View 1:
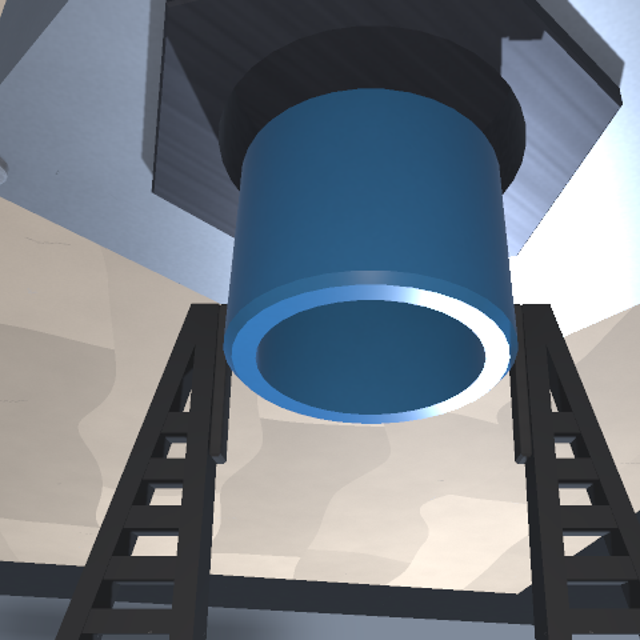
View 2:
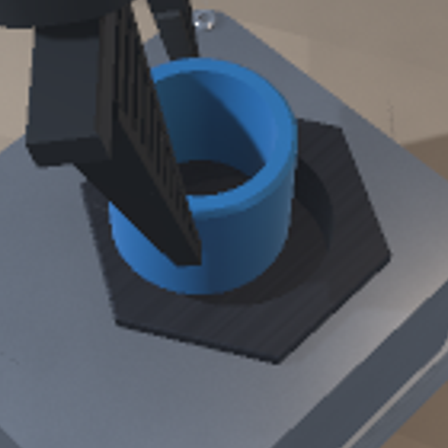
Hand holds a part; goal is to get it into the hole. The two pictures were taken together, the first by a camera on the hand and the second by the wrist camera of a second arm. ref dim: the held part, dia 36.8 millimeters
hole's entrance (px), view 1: [372, 153]
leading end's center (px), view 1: [370, 187]
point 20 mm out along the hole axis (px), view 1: [372, 272]
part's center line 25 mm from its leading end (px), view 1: [370, 336]
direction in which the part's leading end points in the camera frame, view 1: [0.00, -0.85, 0.52]
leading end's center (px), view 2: [200, 216]
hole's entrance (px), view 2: [233, 218]
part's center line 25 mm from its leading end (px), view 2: [199, 144]
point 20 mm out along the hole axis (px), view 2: [235, 161]
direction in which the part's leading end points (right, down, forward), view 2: [0.01, 0.47, 0.88]
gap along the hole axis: 0.1 mm
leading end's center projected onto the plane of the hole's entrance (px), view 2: [200, 217]
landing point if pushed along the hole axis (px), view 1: [370, 187]
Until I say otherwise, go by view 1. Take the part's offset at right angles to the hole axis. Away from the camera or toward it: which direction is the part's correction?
Toward the camera.
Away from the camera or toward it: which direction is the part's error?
Away from the camera.
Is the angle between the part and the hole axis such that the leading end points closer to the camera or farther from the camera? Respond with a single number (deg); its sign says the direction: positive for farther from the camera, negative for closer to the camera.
0
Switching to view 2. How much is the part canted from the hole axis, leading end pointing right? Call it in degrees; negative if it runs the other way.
0
